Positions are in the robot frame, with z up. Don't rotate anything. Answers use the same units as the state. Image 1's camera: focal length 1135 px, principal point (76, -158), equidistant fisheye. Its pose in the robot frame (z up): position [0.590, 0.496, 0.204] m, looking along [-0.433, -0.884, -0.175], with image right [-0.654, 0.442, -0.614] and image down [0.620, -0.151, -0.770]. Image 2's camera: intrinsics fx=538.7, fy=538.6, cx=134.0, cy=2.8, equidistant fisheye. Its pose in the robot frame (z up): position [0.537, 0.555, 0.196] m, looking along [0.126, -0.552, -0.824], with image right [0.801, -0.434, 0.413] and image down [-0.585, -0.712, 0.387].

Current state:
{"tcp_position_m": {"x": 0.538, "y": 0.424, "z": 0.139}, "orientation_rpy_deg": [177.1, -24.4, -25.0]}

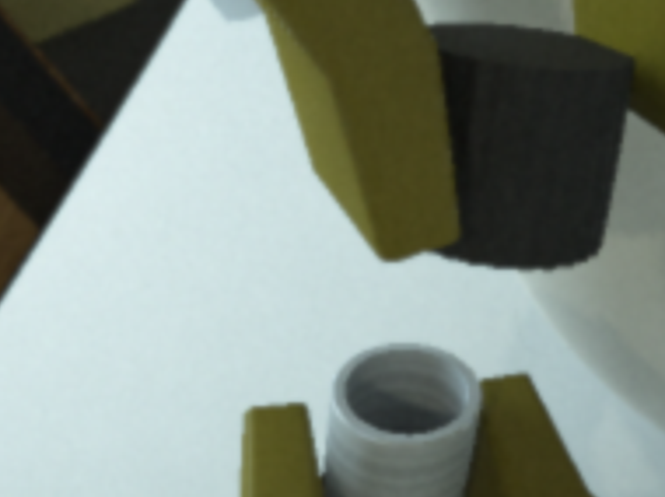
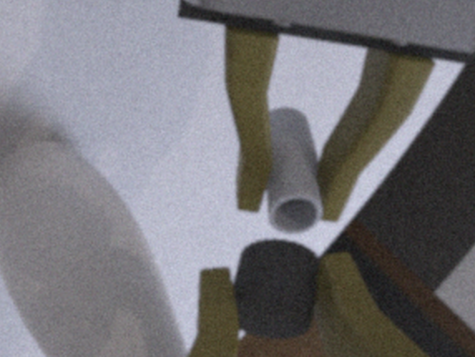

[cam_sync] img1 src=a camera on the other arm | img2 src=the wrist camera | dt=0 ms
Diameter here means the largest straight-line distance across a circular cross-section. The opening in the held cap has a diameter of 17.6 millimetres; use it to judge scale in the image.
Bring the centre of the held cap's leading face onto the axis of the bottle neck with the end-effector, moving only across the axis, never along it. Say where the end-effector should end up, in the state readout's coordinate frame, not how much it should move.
{"x": 0.542, "y": 0.420, "z": 0.143}
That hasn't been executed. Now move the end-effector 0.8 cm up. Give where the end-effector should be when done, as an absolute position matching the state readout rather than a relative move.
{"x": 0.538, "y": 0.424, "z": 0.147}
